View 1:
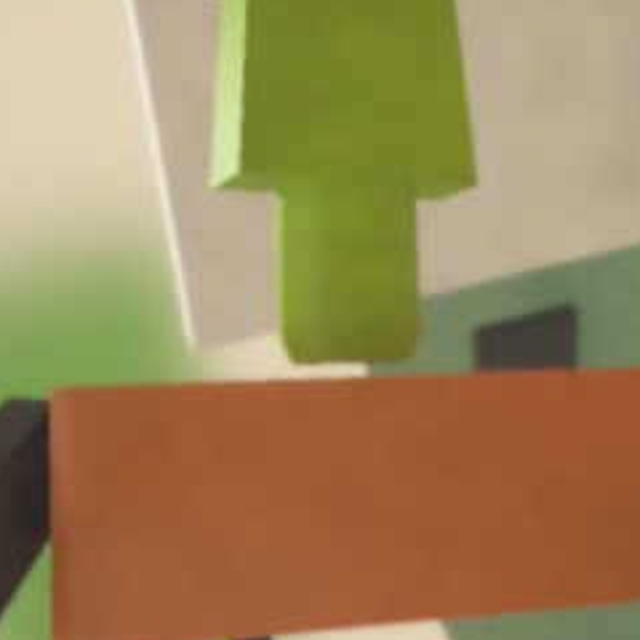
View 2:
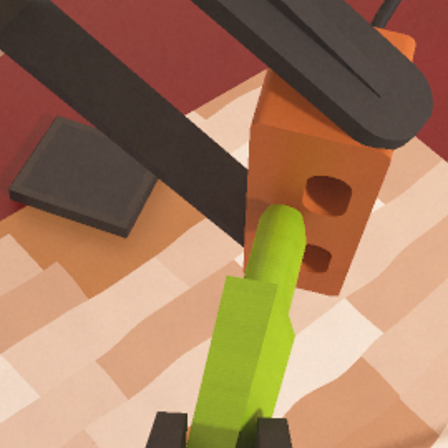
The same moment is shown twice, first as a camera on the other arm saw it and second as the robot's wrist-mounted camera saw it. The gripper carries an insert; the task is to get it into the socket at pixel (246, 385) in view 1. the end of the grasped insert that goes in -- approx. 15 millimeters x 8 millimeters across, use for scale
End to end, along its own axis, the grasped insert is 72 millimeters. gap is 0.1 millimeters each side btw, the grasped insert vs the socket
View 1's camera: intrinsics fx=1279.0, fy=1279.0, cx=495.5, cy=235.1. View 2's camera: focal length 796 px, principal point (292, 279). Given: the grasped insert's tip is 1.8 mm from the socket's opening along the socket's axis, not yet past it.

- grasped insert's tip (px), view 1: (352, 362)
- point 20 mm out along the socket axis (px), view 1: (242, 195)
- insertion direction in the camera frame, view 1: [0.05, 0.99, -0.14]
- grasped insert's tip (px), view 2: (286, 220)
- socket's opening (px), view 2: (326, 196)
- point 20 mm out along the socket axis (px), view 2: (301, 299)
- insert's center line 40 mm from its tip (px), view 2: (232, 425)
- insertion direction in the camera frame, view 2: [0.23, -0.91, 0.36]
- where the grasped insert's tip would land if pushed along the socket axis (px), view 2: (288, 212)
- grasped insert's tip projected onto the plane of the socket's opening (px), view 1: (352, 379)
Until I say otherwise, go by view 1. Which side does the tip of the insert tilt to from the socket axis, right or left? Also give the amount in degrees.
0 degrees
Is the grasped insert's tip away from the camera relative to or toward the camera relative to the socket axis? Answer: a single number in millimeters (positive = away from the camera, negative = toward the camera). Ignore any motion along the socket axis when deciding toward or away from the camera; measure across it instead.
-5
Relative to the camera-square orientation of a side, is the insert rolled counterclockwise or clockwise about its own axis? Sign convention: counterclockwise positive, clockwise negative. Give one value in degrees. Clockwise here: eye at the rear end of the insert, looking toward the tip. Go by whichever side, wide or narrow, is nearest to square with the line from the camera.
23
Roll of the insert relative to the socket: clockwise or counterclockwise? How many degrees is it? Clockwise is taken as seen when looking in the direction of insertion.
counterclockwise, 11 degrees
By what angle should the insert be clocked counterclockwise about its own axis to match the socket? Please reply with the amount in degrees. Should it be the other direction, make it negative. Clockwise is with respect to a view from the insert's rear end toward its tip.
-11
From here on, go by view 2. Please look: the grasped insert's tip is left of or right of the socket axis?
left
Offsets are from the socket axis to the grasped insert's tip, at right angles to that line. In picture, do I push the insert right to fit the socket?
Yes
